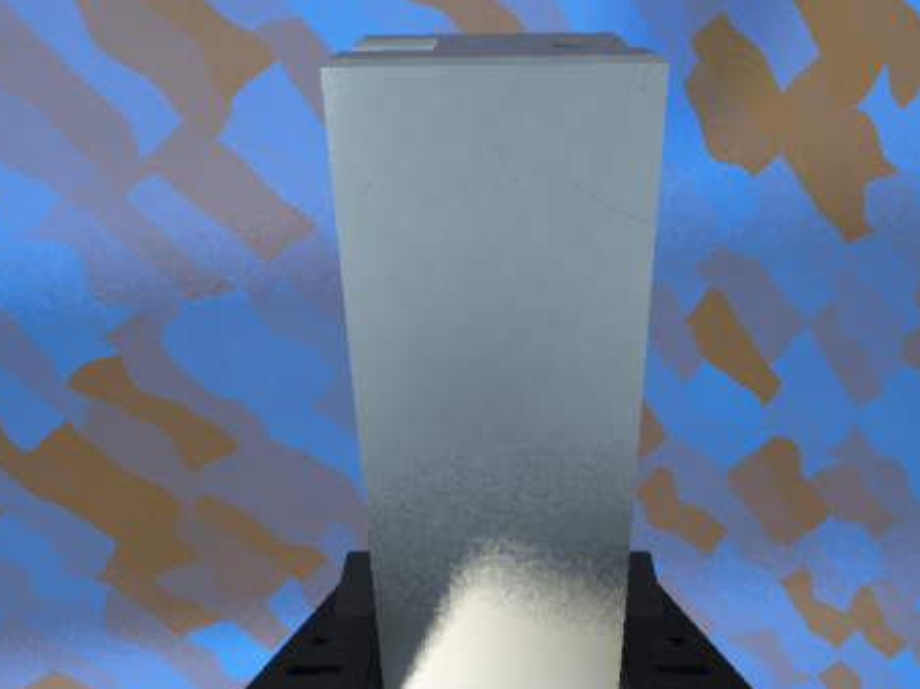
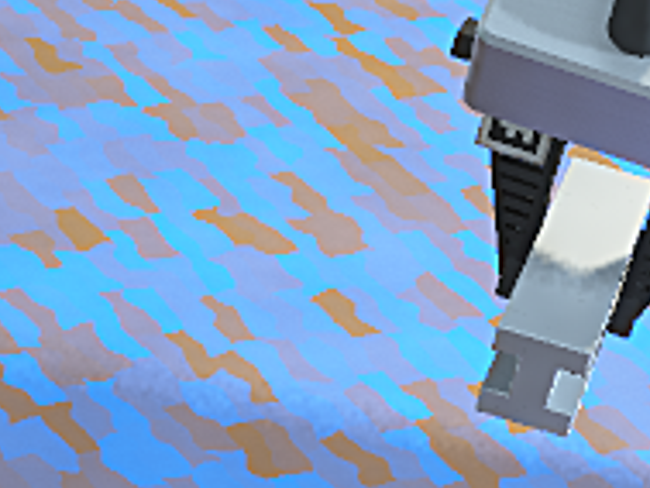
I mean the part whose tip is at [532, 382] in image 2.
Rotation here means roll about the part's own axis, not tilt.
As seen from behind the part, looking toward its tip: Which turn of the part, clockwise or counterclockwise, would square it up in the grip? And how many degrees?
Counterclockwise, 2°

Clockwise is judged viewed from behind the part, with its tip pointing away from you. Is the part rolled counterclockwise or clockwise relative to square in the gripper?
Clockwise
